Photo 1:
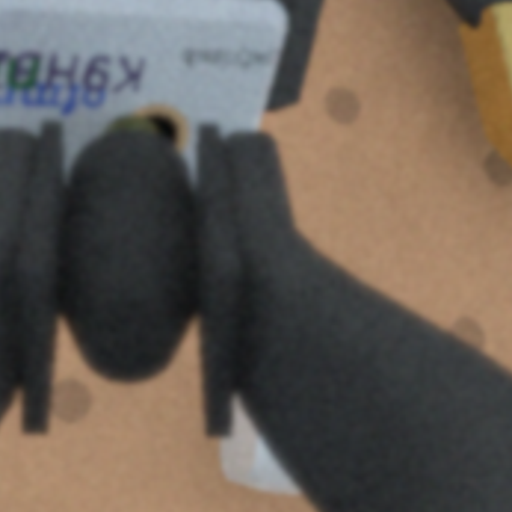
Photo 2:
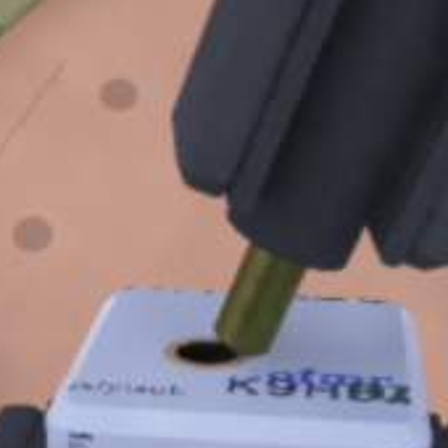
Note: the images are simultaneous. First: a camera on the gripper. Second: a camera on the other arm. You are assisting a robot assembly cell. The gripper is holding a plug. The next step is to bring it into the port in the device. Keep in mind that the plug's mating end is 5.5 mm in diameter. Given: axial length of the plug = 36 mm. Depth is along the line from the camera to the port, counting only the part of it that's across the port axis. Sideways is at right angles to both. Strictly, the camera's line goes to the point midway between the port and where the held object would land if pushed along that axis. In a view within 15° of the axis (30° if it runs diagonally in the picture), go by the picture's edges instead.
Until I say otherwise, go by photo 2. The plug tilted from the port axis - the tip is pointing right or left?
left
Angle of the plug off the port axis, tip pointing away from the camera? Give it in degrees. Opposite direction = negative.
+5
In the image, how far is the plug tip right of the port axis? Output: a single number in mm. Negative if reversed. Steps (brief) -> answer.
Tip at (238, 345), port at (207, 352)
Gap along the axis ≈ 1.3 mm
Pushed straight in, it lands at (238, 358)
Its miss has a component of 31.1 px right
Scale that way ≈ 11.09 px/mm
Offset = 31.1 / 11.09 = 2.8 mm
So: +2.8
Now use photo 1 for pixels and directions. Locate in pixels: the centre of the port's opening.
(151, 139)
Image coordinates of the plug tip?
(130, 137)
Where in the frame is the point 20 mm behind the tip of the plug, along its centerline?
(129, 234)
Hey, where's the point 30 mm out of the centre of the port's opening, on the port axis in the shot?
(280, 321)
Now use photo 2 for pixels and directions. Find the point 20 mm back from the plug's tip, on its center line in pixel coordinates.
(331, 139)
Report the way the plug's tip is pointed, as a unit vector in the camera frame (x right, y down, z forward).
[-0.37, 0.78, 0.51]
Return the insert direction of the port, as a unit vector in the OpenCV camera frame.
[-0.02, 0.89, 0.46]
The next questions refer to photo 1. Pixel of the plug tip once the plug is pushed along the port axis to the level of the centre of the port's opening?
(125, 130)
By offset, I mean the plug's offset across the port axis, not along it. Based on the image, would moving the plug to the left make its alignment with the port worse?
Yes
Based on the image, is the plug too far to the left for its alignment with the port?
Yes
